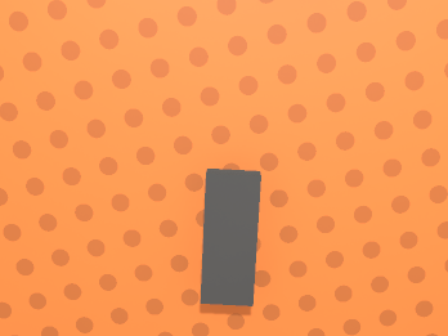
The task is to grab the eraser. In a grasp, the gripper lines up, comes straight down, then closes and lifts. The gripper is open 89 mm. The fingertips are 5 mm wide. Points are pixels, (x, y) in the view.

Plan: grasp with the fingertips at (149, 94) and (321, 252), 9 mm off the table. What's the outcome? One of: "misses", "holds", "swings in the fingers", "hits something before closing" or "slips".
slips
